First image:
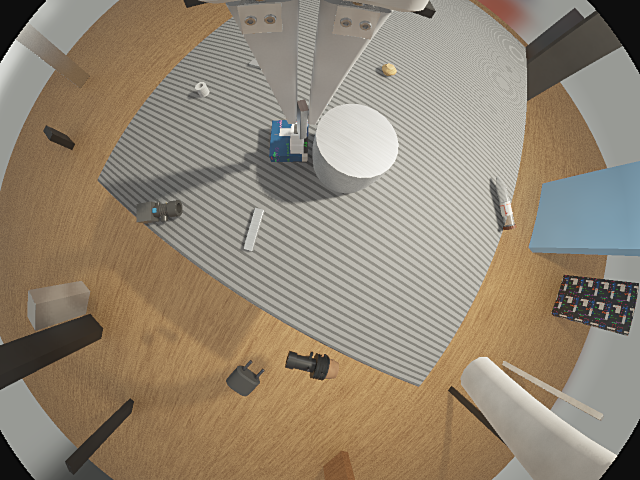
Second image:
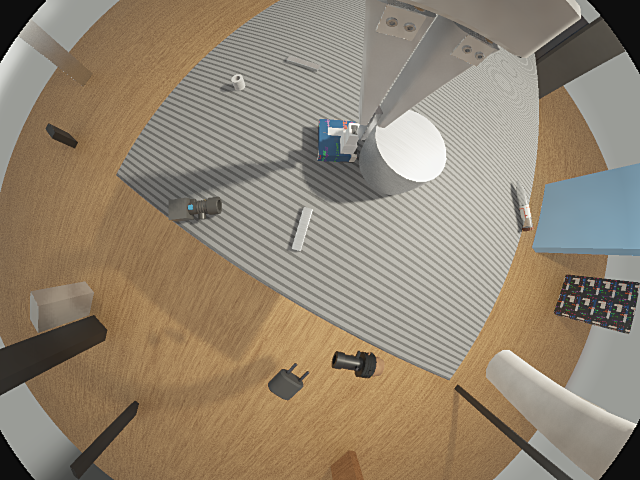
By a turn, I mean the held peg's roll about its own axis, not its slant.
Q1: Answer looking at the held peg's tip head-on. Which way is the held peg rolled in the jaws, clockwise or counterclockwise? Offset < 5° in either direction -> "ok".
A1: clockwise

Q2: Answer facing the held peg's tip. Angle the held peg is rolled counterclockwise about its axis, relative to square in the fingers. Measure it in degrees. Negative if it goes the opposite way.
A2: -18.0

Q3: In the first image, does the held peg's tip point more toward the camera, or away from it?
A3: away

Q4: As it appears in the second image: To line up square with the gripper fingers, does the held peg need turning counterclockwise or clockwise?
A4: clockwise
